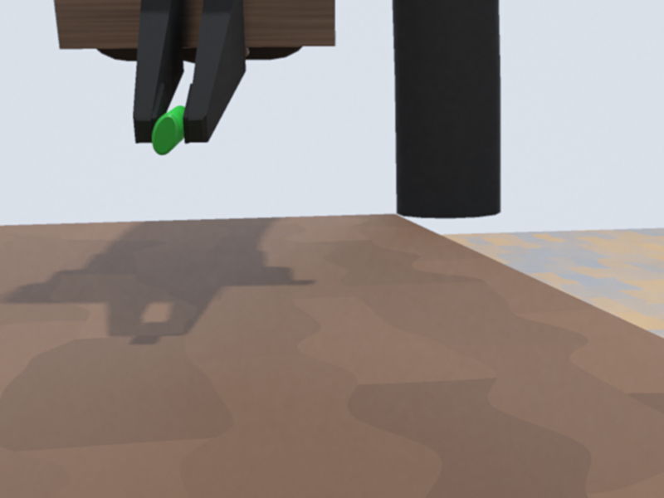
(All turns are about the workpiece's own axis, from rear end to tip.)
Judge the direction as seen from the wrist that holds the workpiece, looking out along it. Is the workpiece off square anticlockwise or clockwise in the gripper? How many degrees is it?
16° anticlockwise
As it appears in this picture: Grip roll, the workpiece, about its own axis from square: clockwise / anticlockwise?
Clockwise
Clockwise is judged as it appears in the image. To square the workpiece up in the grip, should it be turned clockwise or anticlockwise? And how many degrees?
16° anticlockwise
